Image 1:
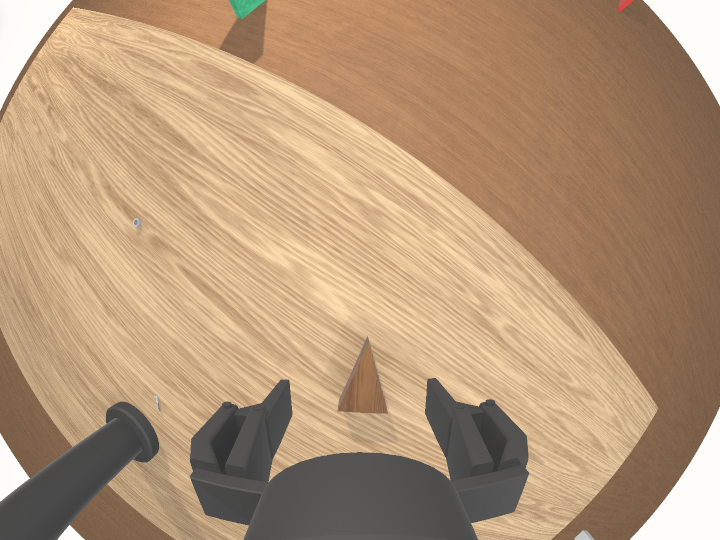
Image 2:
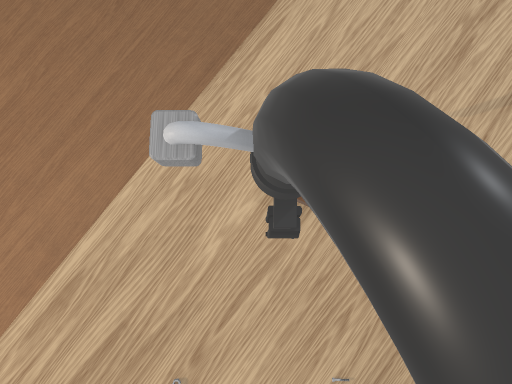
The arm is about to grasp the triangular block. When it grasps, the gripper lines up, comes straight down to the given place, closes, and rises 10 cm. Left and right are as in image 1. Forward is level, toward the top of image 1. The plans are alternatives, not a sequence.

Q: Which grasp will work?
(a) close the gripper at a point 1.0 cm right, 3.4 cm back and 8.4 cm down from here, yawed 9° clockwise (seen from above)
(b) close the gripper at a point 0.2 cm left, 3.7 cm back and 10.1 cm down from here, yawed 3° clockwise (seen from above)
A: (b)

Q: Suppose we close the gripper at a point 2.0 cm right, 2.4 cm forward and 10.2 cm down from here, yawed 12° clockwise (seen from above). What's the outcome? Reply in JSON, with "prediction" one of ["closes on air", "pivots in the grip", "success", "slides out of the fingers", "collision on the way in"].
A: {"prediction": "closes on air"}

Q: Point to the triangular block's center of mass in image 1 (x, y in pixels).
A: (364, 385)

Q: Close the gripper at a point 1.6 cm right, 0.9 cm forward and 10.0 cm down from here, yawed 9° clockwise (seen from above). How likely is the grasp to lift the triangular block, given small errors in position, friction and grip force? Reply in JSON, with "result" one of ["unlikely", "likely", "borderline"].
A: {"result": "likely"}

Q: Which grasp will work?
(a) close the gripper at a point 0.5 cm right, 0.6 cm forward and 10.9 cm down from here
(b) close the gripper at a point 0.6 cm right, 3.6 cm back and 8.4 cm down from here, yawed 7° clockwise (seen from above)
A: (a)

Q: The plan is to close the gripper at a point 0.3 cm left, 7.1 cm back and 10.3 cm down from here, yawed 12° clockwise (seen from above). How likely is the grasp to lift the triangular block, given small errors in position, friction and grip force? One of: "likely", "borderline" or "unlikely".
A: borderline
